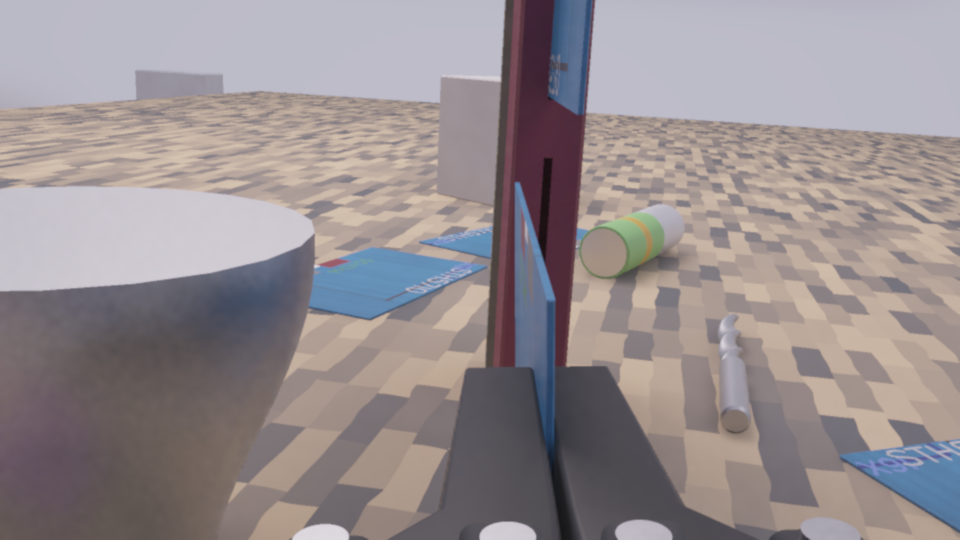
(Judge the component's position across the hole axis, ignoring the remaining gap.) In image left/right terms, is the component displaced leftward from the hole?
Yes
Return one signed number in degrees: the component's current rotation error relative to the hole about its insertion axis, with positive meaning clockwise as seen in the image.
-4
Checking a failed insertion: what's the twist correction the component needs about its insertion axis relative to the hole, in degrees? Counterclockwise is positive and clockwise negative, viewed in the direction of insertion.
-4°
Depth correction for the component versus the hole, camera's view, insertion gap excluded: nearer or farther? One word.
nearer
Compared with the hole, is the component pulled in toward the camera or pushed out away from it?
Pushed out
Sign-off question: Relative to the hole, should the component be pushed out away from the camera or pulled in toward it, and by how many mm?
In toward the camera, 2.3 mm
